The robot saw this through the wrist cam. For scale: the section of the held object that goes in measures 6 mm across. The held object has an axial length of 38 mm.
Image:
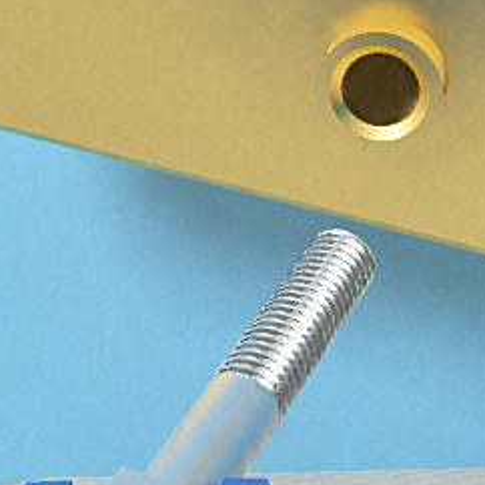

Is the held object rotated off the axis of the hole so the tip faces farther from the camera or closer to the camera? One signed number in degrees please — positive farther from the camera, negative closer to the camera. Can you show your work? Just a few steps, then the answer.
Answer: Tip at [343, 258]
20 mm back along its center line: [239, 409]
If it were straight, that would be at [301, 383]
The difference has a component of 50.4 px farther from the camera
At about 12.16 px/mm, that's 50.4 / 12.16 = 4.1 mm
Its back end leans asin(4.1 / 20) = 12° that way, so its tip points closer to the camera
Final answer: -12
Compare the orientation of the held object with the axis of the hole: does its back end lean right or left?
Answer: left
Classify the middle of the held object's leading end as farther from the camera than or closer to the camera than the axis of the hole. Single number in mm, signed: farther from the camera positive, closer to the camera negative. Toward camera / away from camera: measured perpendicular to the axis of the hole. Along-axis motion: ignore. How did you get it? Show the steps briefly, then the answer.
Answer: Tip at [343, 258], hole at [379, 93]
Gap along the axis ≈ 21.9 mm
Pushed straight in, it lands at [378, 157]
Its miss has a component of 60.1 px farther from the camera
Scale that way ≈ 9.89 px/mm
Offset = 60.1 / 9.89 = 6.1 mm
Final answer: 6.1
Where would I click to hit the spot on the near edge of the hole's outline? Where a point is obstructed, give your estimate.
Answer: [391, 58]
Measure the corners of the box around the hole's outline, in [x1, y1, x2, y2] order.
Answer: [339, 56, 418, 130]
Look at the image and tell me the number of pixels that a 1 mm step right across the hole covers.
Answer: 10.8
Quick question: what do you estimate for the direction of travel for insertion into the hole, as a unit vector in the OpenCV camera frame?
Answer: [0.10, -0.34, 0.93]
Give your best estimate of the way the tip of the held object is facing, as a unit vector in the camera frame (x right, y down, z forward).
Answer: [0.33, -0.45, 0.83]
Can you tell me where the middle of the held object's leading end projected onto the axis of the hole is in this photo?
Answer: [344, 187]
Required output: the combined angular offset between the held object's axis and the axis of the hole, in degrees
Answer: 16
